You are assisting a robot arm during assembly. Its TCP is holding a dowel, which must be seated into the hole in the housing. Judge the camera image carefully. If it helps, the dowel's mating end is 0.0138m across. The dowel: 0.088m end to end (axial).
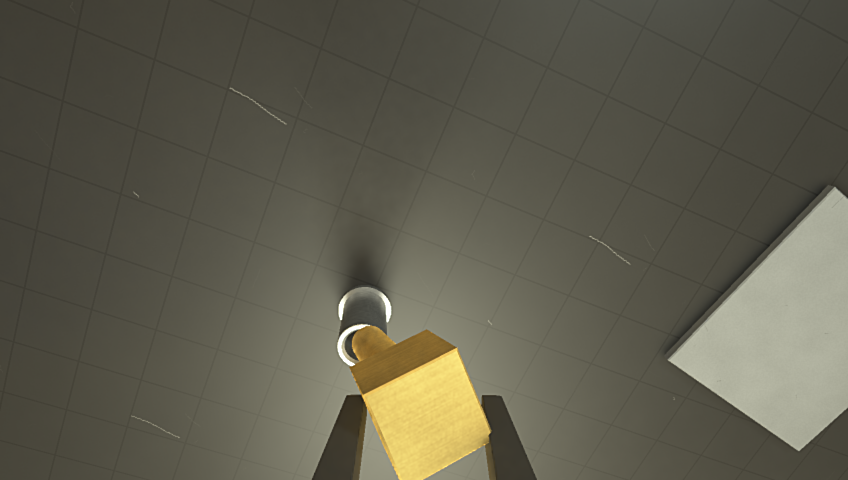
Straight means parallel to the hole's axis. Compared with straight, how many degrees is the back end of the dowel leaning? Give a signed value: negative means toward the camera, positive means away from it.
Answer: -20°

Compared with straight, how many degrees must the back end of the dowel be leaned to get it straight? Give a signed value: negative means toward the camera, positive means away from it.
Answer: +20°

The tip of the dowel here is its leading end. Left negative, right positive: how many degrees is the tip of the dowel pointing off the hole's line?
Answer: -9°

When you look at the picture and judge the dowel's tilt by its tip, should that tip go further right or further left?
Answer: The tip should go further right.

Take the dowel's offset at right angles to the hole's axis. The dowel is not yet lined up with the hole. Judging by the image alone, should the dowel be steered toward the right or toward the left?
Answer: Toward the left

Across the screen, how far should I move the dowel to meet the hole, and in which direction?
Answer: 2.7 mm to the left

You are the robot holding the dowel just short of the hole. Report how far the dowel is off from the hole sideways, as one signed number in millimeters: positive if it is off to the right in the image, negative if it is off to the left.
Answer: +2.7 mm

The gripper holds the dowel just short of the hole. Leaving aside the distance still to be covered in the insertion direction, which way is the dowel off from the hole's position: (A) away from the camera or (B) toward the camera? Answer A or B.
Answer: B
